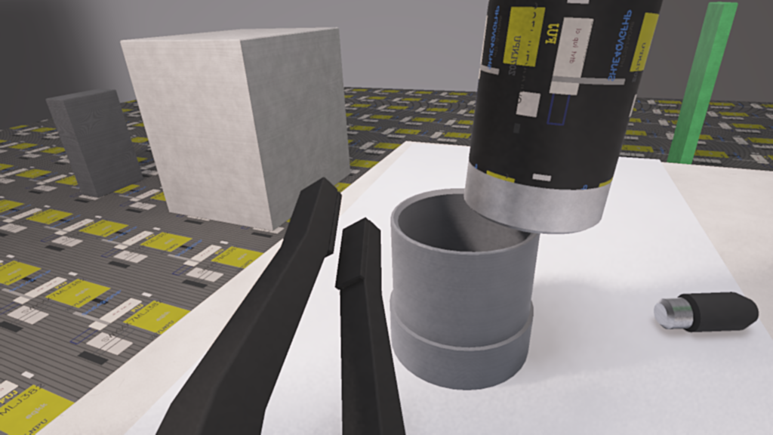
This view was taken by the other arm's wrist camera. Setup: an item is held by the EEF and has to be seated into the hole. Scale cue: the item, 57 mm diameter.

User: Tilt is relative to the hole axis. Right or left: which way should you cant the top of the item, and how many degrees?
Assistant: Left, 4 degrees
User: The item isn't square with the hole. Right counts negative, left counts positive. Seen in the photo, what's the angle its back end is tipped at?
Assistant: -4°
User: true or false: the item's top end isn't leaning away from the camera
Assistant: false
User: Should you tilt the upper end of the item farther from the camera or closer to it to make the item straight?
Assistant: closer
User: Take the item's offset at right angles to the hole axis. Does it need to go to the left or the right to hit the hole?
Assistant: left
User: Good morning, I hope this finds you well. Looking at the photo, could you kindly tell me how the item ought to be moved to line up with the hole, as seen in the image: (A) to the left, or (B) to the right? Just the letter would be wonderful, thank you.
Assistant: A
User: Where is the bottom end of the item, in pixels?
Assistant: (529, 206)
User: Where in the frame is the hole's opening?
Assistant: (463, 215)
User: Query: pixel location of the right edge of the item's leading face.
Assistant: (594, 215)
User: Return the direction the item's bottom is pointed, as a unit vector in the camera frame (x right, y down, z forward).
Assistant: [-0.05, 0.91, 0.42]
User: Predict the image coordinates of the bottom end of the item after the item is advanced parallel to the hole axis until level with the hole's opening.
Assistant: (527, 222)
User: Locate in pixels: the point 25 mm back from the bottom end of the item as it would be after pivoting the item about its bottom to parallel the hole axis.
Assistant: (536, 151)
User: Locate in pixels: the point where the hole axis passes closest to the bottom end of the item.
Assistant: (464, 200)
